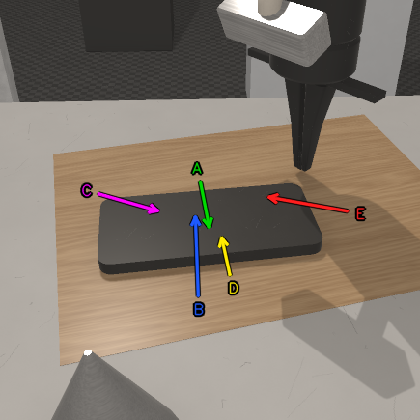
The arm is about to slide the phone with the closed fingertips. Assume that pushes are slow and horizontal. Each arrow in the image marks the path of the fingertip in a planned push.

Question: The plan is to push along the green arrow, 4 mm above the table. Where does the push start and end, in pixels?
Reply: From [200, 181] to [209, 226]

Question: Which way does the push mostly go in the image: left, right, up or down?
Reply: down

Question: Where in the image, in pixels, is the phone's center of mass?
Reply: [208, 224]

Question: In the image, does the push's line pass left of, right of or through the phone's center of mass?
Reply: Through it

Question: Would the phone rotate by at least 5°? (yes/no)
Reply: no
